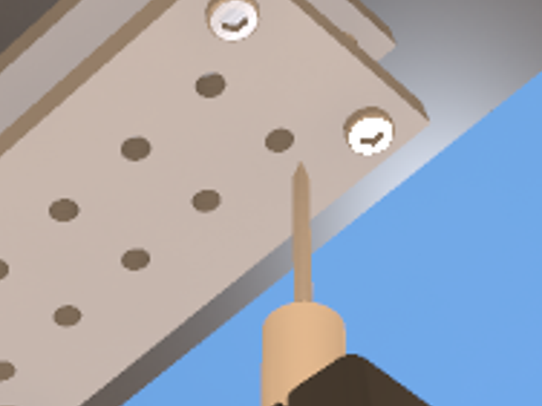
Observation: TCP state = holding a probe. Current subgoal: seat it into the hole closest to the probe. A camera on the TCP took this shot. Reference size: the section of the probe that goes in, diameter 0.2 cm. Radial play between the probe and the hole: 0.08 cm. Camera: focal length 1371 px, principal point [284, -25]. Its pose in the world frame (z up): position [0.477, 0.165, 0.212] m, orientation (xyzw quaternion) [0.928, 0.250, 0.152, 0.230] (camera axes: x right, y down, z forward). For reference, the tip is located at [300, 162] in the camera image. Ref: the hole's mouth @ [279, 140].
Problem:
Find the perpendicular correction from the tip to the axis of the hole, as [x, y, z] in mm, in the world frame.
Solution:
[-3.4, 1.0, 0.0]
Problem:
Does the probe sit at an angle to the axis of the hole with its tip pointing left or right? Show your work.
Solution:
Tip at [300, 162]
30 mm back along its center line: [304, 357]
If it were straight, that would be at [353, 347]
The difference has a component of 50.1 px left
At about 9.99 px/mm, that's 50.1 / 9.99 = 5.0 mm
Its rear end leans asin(5.0 / 30) = 10° that way, so its tip points right
So: Right
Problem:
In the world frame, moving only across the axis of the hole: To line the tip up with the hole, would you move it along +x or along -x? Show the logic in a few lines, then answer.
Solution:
Move right ≈ -1.7 mm, along [0.70, 0.71, 0.00]
Move farther from the camera ≈ -3.1 mm, along [0.71, -0.70, 0.00]
x: -1.7 × 0.7 + -3.1 × 0.71 = -3.4 mm
So: -x
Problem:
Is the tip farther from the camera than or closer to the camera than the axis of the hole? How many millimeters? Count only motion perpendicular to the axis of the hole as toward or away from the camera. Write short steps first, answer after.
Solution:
Tip at [300, 162], hole at [279, 140]
Gap along the axis ≈ 1.3 mm
Pushed straight in, it lands at [298, 156]
Its miss has a component of 20.2 px farther from the camera
Scale that way ≈ 6.59 px/mm
Offset = 20.2 / 6.59 = 3.1 mm
So: Farther, 3.1 mm
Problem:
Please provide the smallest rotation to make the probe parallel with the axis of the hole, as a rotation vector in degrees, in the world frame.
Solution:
[-7, 7, 0]
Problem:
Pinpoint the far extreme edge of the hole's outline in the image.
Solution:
[282, 151]
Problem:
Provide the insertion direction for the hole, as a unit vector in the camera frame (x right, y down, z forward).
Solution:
[-0.17, -0.50, 0.85]
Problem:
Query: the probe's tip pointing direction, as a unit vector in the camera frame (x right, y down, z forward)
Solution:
[0.00, -0.53, 0.85]
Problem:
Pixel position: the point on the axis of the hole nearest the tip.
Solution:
[281, 147]
